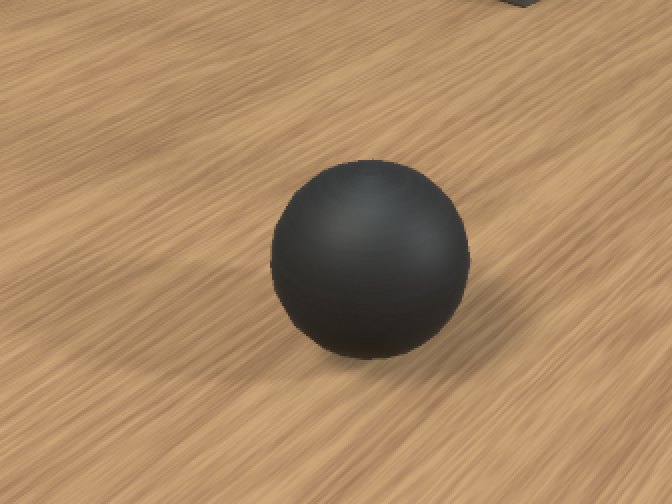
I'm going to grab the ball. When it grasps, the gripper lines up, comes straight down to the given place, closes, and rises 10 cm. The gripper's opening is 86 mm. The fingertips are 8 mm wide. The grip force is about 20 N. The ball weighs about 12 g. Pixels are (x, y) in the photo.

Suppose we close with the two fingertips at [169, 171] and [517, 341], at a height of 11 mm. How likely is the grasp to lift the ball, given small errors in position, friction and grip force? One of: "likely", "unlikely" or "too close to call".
too close to call
